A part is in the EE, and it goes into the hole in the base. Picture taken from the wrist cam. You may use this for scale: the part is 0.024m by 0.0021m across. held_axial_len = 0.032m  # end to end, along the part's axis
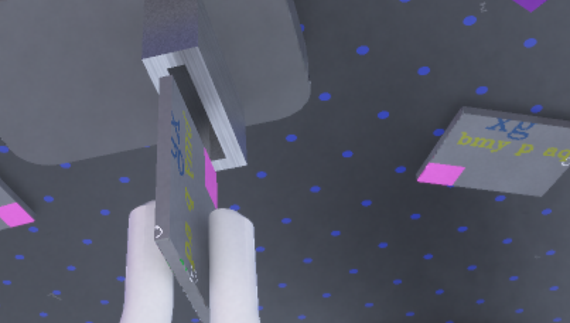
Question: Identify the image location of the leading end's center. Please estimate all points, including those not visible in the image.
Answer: [189, 127]
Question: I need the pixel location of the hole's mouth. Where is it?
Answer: [198, 116]
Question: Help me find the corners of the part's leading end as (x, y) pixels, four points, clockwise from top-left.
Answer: [159, 76], [172, 73], [216, 173], [205, 175]
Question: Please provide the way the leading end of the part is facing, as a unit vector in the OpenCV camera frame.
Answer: [0.00, -0.78, 0.62]
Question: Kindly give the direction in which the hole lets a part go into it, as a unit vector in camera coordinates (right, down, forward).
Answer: [0.00, -0.83, 0.56]
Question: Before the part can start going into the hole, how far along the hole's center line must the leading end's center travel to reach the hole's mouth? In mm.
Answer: 6 mm
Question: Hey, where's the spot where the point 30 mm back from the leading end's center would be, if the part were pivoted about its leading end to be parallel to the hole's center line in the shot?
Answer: [190, 286]
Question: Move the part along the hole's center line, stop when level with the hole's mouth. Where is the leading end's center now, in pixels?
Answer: [189, 101]
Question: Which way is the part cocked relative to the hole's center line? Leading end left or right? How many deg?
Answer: 0°
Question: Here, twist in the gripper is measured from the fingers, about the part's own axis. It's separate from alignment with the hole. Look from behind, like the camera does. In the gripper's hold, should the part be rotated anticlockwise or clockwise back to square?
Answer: It should be rotated clockwise by 29 degrees.
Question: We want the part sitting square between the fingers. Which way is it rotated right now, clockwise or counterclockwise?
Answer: Right now it's rotated counterclockwise, by 29°.
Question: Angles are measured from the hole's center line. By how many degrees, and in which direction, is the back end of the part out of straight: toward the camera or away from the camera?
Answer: 4°, toward the camera
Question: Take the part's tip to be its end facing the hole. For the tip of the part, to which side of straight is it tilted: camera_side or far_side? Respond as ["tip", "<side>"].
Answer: ["tip", "far_side"]
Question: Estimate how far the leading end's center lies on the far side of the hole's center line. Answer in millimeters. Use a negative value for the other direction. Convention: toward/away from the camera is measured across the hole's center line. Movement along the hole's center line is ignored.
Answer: -4
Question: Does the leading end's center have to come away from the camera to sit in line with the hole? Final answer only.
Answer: yes
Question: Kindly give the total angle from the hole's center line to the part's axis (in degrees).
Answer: 4°
